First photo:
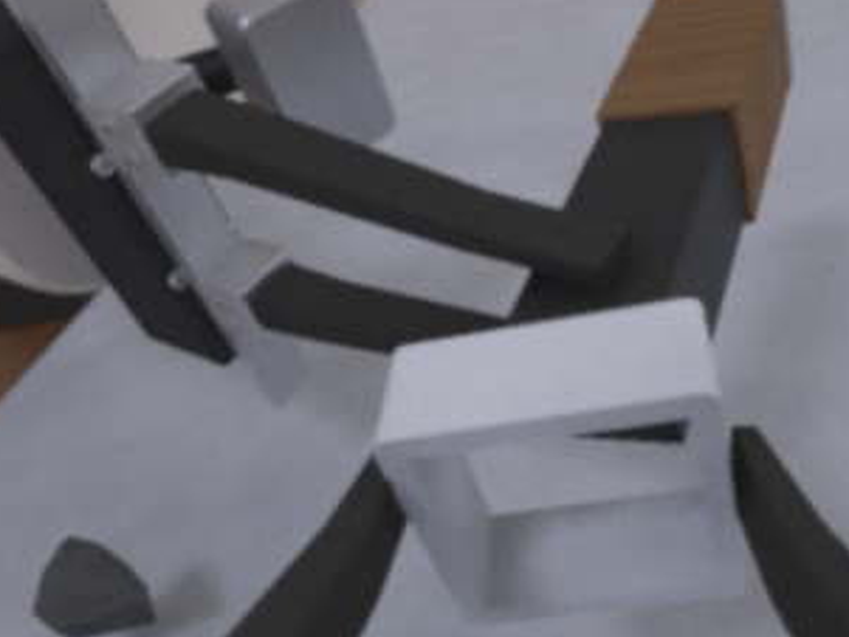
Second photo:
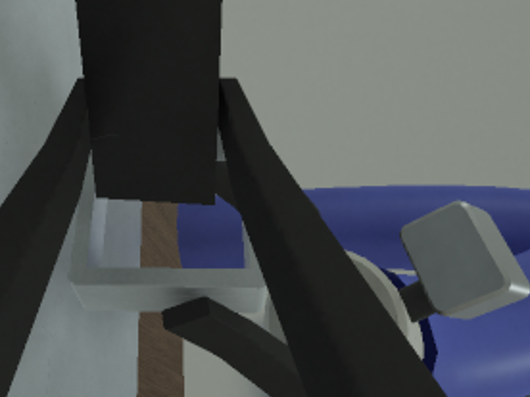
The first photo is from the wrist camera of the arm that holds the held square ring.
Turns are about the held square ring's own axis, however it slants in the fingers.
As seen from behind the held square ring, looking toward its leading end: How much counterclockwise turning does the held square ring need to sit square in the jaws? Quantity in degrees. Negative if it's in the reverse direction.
-11.5
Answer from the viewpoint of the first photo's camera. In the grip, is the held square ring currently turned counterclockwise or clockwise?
Counterclockwise
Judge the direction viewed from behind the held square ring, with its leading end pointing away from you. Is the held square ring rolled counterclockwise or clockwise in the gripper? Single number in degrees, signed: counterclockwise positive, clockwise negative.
11.5
